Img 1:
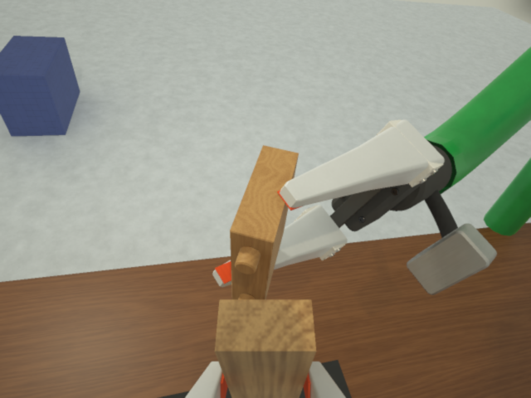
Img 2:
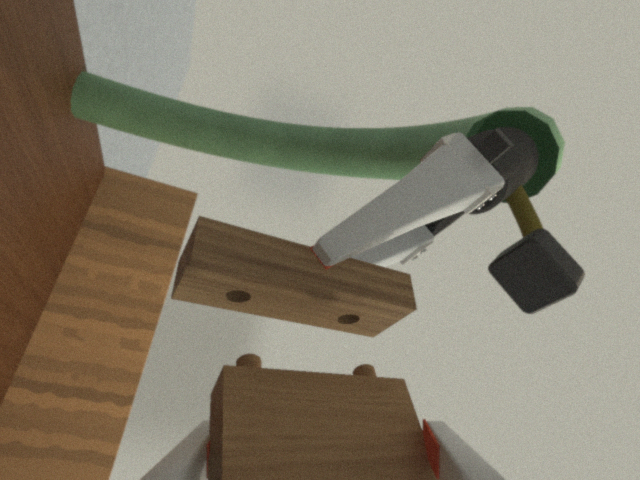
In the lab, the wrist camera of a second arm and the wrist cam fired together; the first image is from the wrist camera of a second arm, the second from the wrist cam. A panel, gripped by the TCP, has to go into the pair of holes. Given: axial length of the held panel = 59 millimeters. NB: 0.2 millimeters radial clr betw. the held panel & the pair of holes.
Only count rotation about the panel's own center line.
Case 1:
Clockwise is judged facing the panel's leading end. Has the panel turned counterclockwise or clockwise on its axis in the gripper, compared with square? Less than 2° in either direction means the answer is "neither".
Counterclockwise

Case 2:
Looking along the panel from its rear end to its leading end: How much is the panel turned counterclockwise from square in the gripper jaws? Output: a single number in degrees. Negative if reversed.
-23

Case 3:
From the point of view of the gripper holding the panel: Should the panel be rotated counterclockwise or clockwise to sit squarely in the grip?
Counterclockwise

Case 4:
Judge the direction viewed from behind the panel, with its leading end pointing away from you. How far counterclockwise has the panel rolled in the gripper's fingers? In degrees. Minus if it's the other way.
-23
